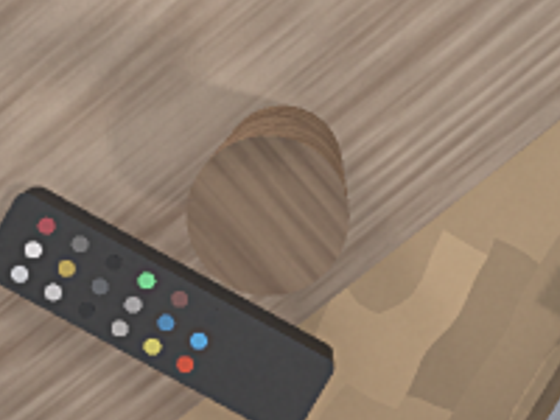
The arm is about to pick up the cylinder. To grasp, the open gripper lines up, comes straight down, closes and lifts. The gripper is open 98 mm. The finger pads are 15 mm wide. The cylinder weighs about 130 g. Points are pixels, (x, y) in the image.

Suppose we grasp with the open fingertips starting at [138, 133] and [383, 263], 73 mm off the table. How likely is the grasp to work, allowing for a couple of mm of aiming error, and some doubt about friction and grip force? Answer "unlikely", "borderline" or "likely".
likely
